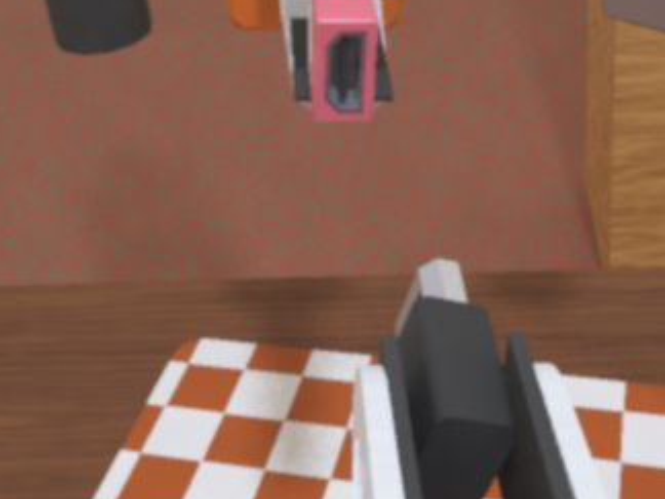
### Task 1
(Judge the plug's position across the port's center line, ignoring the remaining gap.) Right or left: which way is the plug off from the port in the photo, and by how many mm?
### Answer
Right, 6.0 mm
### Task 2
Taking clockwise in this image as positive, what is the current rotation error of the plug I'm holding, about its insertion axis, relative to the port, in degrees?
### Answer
+14°
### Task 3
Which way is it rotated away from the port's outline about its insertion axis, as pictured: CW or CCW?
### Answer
CW
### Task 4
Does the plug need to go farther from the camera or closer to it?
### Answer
Closer to the camera, by 2.0 mm.
